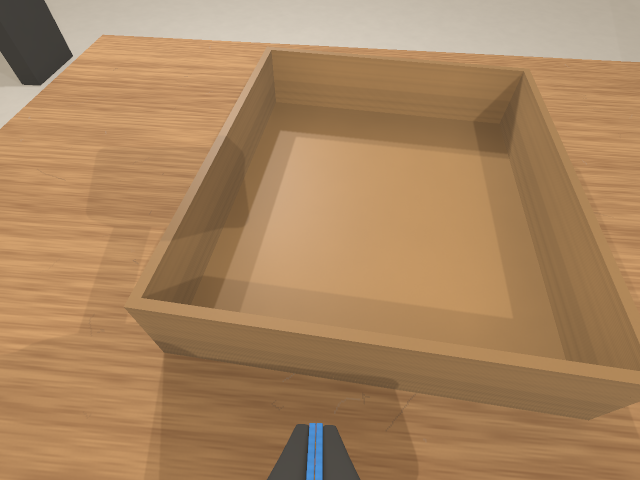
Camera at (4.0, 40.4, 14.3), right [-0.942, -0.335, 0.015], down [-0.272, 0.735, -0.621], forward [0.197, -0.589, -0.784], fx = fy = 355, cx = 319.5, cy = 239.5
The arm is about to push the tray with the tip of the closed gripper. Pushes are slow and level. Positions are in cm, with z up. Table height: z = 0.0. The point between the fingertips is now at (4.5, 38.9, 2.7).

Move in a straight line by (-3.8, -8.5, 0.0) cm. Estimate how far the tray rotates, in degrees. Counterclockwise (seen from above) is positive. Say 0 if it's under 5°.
18

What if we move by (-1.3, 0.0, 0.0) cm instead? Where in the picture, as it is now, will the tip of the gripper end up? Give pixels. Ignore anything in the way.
(360, 466)

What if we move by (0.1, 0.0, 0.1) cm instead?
(311, 446)

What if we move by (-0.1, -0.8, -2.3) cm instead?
(326, 435)

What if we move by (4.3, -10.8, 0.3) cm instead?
(308, 169)

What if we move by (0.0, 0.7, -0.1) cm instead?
(307, 475)

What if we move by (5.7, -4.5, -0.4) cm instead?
(218, 273)
